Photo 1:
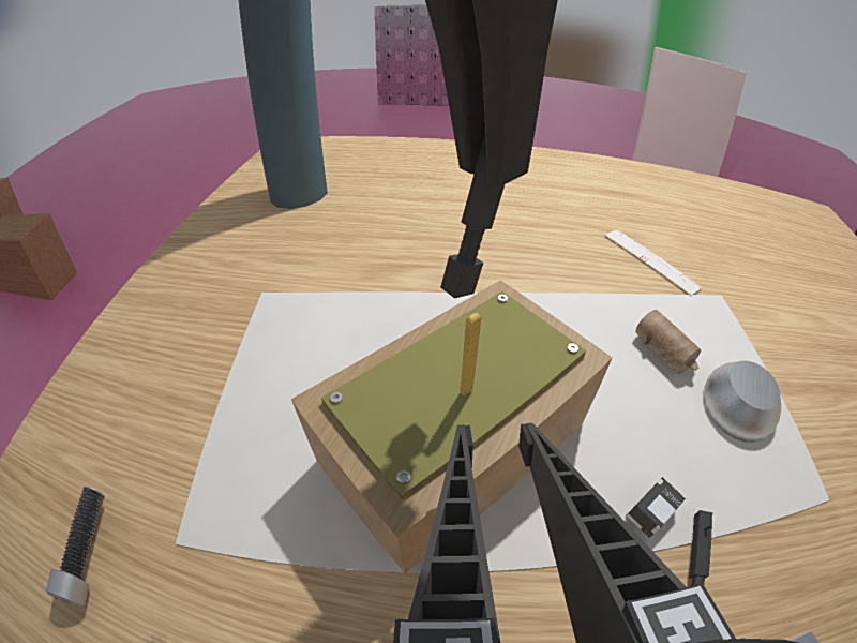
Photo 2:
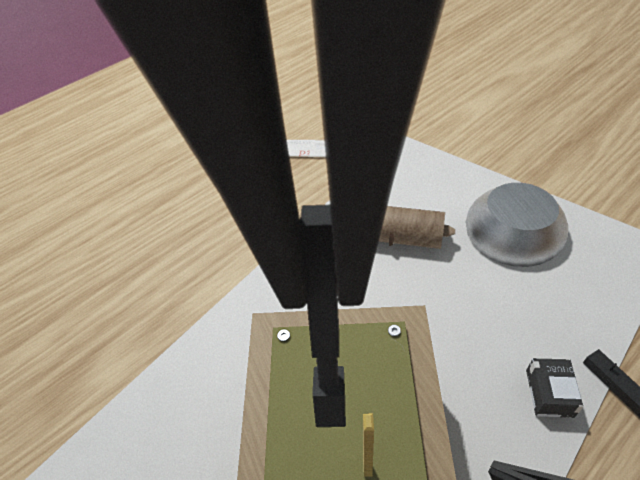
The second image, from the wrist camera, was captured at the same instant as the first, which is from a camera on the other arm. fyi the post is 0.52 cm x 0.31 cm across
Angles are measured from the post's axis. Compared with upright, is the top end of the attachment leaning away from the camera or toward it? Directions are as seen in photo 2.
away
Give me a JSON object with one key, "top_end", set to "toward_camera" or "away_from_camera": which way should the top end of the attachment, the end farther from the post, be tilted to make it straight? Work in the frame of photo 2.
{"top_end": "toward_camera"}
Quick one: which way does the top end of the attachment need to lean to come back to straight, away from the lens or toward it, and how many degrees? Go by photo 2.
Toward the lens, 16°
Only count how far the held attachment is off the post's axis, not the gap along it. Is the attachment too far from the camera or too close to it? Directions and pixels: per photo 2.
Too far from the camera, by 1.4 mm.
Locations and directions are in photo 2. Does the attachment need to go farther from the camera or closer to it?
Closer to the camera, by 1.4 mm.
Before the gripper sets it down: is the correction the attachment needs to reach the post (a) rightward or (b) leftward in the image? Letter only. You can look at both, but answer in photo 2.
a
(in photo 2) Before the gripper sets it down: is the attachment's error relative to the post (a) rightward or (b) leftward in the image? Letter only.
b
